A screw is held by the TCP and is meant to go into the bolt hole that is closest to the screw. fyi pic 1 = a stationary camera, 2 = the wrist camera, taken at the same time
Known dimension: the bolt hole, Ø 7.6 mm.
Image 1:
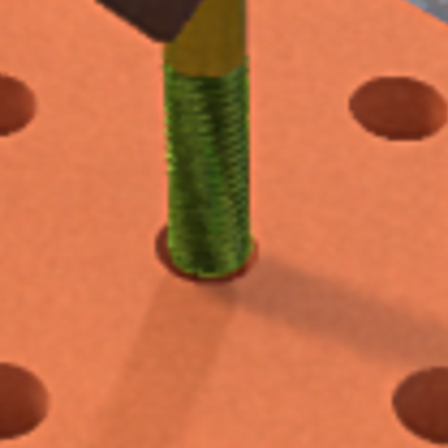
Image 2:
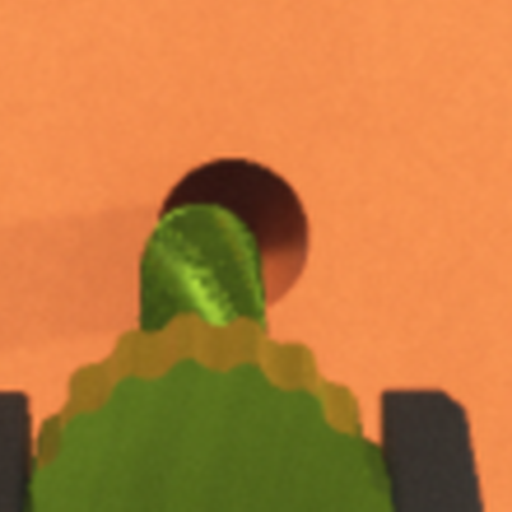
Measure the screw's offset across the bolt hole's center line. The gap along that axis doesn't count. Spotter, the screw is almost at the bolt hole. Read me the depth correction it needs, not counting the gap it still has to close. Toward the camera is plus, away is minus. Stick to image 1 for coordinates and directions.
-1.8 mm
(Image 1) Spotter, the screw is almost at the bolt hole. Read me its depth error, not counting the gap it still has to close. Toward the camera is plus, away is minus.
+1.8 mm
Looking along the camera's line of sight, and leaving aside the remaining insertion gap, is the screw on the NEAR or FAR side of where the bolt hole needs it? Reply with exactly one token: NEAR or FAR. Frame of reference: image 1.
NEAR
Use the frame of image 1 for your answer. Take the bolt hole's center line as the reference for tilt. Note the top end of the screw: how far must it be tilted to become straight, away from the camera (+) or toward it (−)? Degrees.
-2°
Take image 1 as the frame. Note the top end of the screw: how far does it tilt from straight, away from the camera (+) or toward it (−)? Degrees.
2°
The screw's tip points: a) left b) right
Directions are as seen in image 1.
b
